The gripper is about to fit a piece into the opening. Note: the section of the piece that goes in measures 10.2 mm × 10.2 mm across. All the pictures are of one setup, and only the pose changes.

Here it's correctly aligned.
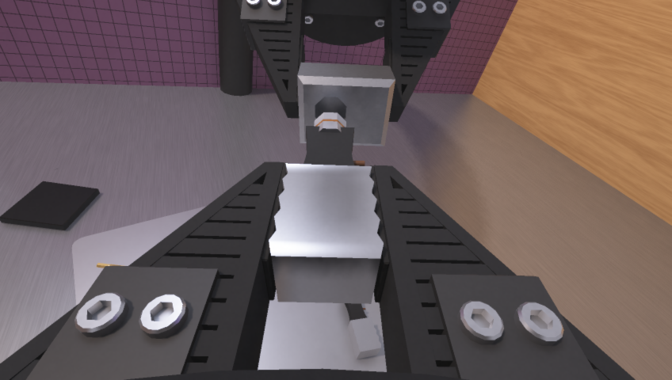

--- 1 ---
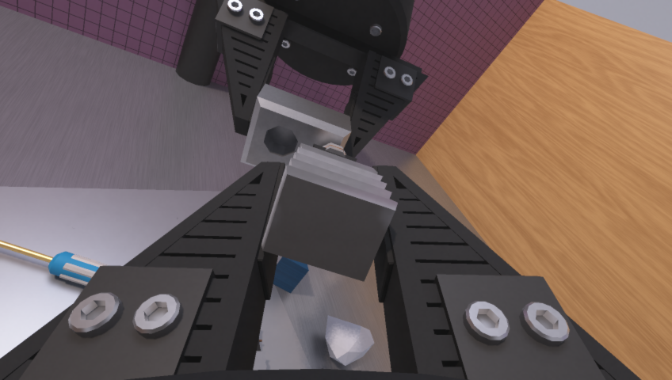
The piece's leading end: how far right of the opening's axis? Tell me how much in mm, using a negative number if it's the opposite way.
18.1
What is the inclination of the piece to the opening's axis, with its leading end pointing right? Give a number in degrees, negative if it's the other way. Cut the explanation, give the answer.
3
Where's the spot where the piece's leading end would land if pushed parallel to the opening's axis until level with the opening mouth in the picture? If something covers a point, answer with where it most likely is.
[331, 154]

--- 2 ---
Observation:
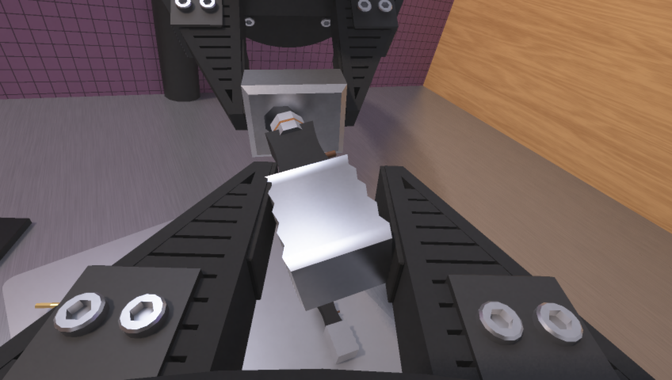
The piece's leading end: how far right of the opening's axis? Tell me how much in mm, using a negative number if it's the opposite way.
1.6
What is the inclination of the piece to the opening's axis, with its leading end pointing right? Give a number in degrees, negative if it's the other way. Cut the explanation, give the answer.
-9
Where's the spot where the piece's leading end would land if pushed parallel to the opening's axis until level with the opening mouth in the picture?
[286, 121]

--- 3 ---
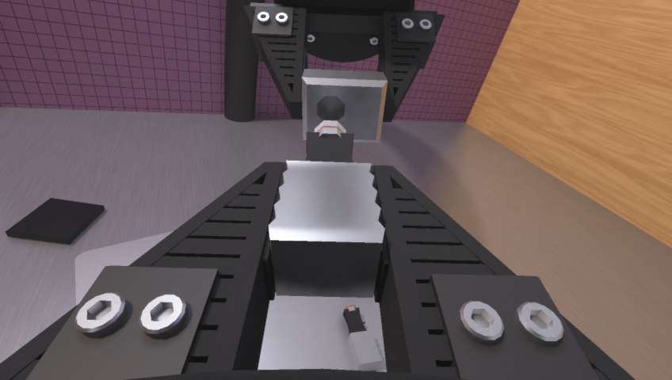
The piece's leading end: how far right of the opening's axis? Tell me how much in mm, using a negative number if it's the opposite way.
0.0
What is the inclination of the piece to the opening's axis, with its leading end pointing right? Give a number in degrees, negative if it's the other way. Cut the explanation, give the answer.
0
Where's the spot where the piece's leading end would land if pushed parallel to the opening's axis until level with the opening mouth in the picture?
[330, 110]

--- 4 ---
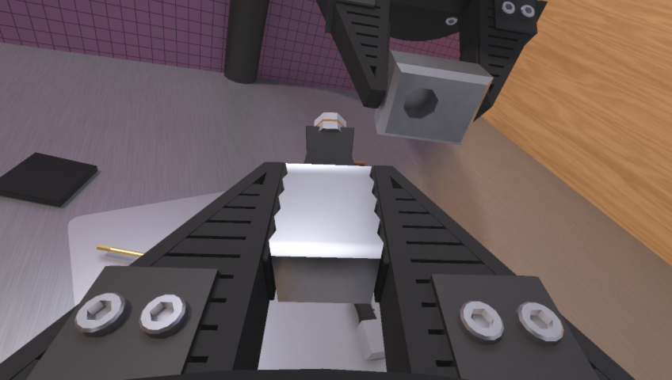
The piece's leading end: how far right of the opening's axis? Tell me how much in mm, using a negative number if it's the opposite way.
-30.7
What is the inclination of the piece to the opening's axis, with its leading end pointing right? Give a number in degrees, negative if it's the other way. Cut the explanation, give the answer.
0
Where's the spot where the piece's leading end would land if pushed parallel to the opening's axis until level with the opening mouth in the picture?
[330, 114]

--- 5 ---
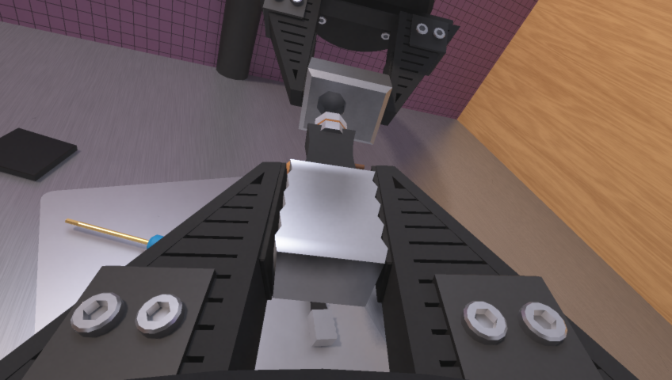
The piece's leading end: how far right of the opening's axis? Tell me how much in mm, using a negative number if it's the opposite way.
0.5
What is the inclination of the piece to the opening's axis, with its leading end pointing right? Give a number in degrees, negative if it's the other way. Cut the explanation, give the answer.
-2
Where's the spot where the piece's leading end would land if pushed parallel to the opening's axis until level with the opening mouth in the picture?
[333, 97]

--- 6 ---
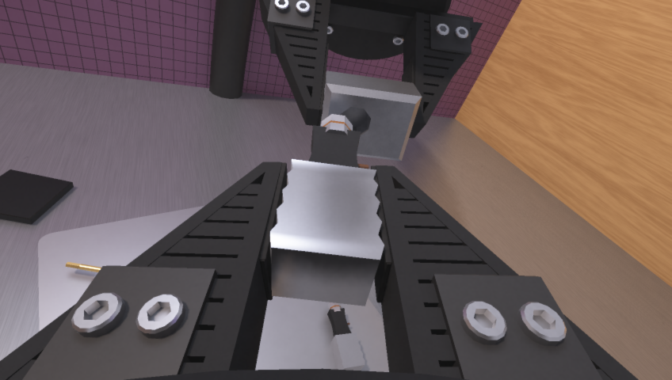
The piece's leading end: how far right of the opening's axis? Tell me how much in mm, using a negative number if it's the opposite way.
-6.3
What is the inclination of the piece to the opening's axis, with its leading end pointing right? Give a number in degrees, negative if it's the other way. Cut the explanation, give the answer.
4
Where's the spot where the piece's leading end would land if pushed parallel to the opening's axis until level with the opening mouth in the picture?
[336, 118]

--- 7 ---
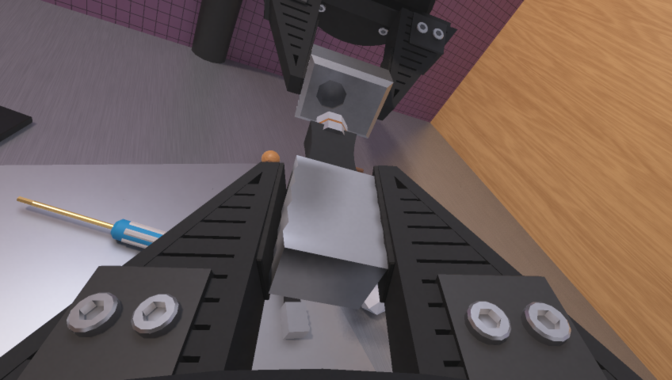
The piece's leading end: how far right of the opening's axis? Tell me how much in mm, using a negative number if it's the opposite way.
0.0
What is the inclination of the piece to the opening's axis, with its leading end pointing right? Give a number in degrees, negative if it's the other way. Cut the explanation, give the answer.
0
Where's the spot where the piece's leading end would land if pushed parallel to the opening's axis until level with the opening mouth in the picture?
[331, 95]
